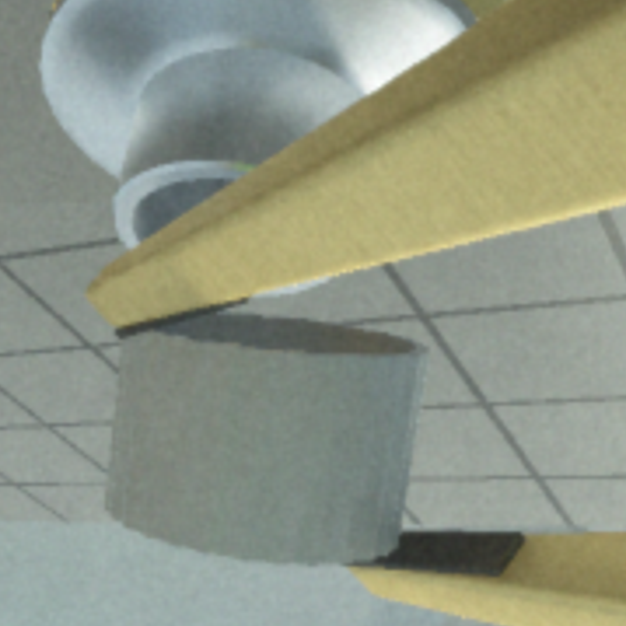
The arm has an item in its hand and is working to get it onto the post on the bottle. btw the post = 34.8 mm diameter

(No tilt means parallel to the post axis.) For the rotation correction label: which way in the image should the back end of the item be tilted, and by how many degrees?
Left, 4°
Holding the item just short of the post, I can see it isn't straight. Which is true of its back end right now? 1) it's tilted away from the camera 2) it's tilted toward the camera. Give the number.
1
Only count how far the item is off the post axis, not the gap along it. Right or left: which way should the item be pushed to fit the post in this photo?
It should be pushed to the left.
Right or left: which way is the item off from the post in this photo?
It's off to the right.
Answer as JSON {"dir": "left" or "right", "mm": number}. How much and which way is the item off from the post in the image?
{"dir": "right", "mm": 8.6}
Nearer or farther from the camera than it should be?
nearer
